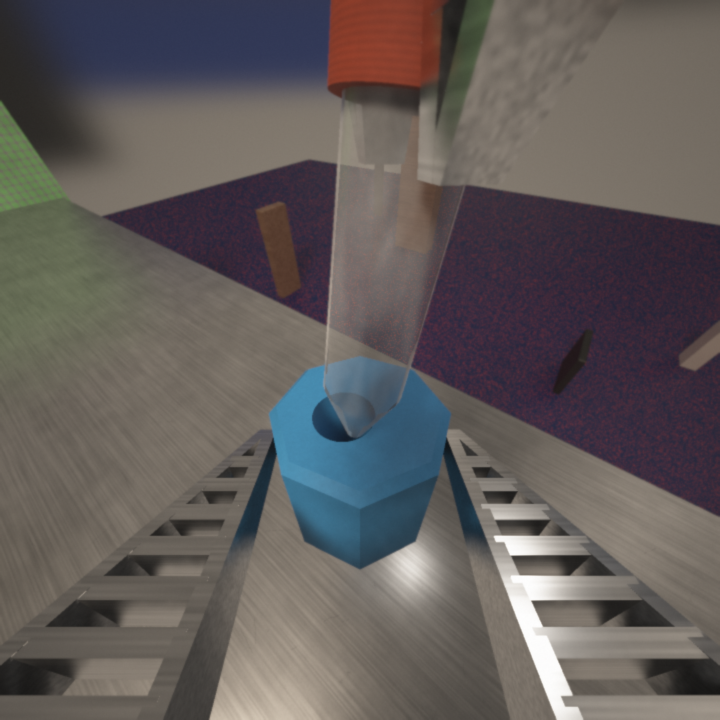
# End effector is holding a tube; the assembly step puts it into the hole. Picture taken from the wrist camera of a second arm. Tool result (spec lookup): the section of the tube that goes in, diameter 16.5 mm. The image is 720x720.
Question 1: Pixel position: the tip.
[354, 430]

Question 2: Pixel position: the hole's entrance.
[343, 415]

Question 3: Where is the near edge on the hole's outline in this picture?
[344, 442]

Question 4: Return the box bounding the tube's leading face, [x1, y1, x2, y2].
[346, 423, 363, 437]

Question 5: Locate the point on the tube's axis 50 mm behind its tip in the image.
[398, 190]

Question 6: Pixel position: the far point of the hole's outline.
[343, 392]

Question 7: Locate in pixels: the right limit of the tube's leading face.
[363, 430]

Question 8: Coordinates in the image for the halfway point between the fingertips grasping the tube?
[409, 170]

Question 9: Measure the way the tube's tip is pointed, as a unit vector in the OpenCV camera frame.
[-0.13, 0.79, 0.60]

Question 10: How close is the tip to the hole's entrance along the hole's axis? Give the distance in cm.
0.4 cm

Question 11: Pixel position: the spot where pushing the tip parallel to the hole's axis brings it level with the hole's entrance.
[355, 439]

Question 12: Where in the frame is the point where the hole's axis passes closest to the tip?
[343, 406]

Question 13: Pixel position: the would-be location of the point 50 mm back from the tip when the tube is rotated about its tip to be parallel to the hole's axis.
[350, 188]

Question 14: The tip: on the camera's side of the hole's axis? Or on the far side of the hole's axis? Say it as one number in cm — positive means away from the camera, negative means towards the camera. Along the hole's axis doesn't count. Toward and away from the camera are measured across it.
-0.8

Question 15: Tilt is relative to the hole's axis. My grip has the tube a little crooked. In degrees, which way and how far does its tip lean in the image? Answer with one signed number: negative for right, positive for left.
7°

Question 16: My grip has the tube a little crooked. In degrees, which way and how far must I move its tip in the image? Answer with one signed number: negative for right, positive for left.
-7°

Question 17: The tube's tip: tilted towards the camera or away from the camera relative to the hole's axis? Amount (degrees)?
towards, 2 degrees

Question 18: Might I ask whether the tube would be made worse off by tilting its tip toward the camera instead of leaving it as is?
Yes

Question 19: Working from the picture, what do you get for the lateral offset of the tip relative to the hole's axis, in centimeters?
0.8 cm
